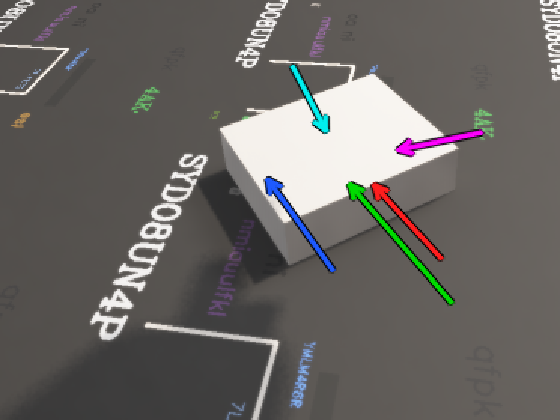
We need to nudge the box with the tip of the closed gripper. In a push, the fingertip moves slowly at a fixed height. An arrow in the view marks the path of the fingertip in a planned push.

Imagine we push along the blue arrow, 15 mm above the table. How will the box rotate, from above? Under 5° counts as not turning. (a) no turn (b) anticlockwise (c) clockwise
c

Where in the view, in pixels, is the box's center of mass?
[336, 158]

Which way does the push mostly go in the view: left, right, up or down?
up

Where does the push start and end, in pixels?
From [332, 270] to [268, 179]
